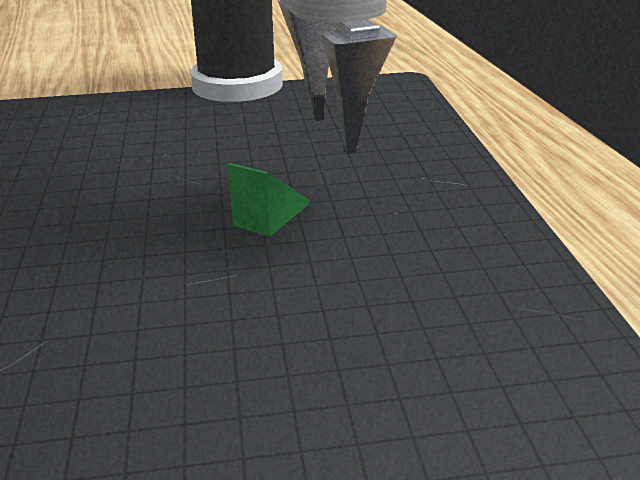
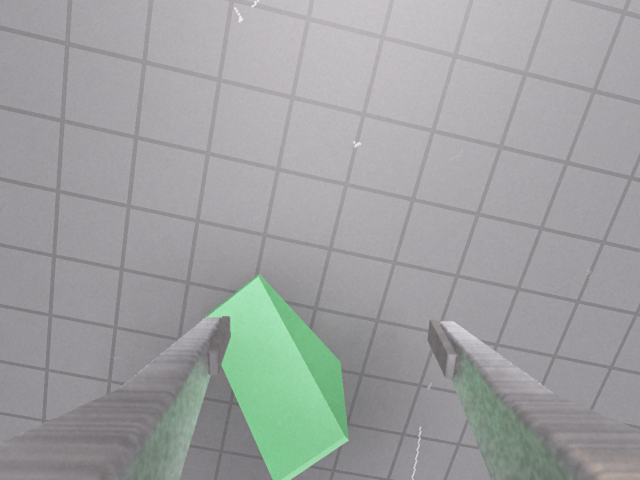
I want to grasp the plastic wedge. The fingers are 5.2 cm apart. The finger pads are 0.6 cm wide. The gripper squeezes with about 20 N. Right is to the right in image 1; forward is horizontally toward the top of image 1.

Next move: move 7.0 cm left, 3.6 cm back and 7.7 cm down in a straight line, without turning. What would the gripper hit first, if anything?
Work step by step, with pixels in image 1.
Path of the gripper's tip: [333, 134] to [230, 265]
Height above the table: 6.2 cm to -1.5 cm
After 5.3 cm, a finger hits the plastic wedge at [267, 182].
Answer: The plastic wedge
